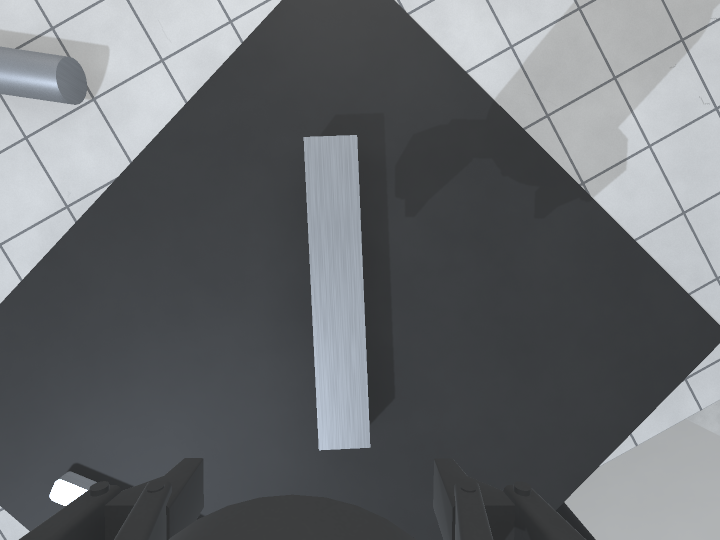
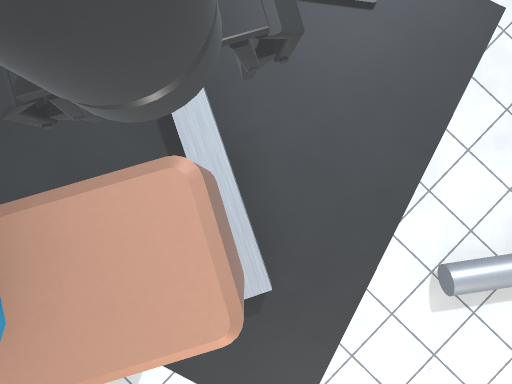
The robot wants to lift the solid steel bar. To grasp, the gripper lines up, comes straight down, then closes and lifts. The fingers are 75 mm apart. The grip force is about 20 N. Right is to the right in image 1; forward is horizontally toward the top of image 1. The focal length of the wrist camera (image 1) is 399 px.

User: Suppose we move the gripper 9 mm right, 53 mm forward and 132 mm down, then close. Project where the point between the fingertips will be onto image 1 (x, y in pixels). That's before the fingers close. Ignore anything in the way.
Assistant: (349, 286)

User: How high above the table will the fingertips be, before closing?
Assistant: 13 mm

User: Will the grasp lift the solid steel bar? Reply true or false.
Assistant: true

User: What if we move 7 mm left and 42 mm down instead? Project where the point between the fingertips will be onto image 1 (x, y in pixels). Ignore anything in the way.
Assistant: (311, 427)

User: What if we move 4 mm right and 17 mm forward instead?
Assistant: (332, 433)
